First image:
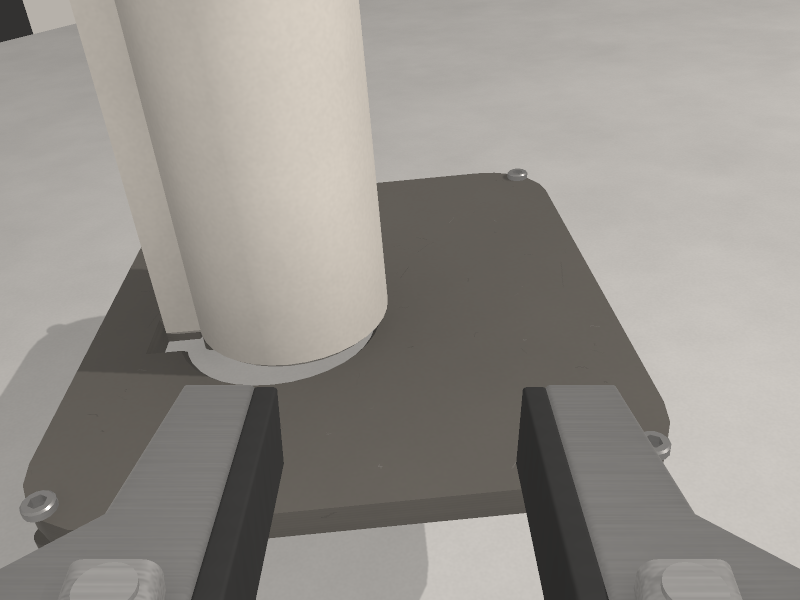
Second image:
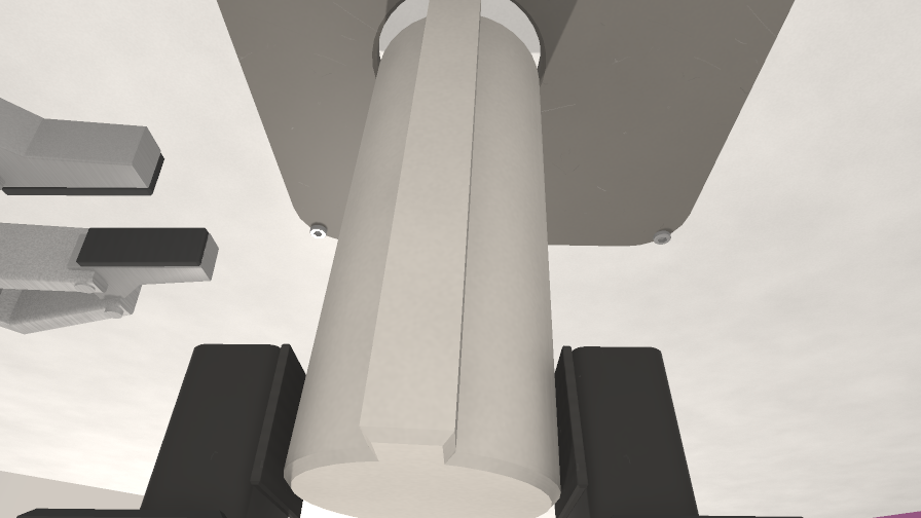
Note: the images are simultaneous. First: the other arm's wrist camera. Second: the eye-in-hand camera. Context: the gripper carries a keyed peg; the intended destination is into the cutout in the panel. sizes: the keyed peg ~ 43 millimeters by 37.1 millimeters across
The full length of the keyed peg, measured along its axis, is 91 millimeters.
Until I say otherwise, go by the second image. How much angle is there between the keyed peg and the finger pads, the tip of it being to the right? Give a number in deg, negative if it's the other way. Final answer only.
+2
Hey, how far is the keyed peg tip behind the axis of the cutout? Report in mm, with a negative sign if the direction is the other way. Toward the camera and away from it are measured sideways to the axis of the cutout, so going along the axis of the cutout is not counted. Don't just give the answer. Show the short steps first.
The second image: tip at [458, 85], cutout at [458, 67]
The first image: tip at [295, 312], cutout at [281, 324]
Let g be the gap along the axis, d the offset away from the second image's camera, and s the offset to the right in the second image
s ≈ 0.1 mm
In the second image it looks 4.0 mm out along the axis: 0.56 g + 0.83 d = 4.0
In the first image it looks 1.6 mm out along the axis: 0.85 g - 0.12 d + 0.51 s = 1.6
Solving: g = 2.3 mm, d = 3.3 mm
Final answer: +3.3
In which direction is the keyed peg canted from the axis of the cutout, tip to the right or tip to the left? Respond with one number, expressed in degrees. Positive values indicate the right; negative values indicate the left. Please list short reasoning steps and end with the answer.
Tip at [458, 85]
50 mm back along its center line: [443, 258]
If it were straight, that would be at [449, 257]
The difference has a component of 6.5 px to the left
At about 5.62 px/mm, that's 6.5 / 5.62 = 1.2 mm
Its rear end leans asin(1.2 / 50) = 1° that way, so its tip points to the right
Final answer: +1
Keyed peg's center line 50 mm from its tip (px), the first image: [250, 59]
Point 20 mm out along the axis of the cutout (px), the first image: [264, 234]
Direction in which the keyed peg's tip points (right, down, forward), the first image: [0.07, 0.84, 0.54]
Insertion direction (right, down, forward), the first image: [0.08, 0.85, 0.52]
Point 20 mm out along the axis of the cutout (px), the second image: [455, 124]
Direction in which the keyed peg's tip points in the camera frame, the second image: [0.05, -0.80, 0.59]
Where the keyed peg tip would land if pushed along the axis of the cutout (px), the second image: [458, 79]
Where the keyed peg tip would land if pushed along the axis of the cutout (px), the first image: [297, 322]
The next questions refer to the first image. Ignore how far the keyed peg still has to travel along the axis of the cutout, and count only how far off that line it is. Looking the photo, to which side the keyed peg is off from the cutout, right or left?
Right
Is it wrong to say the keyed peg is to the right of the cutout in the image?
No
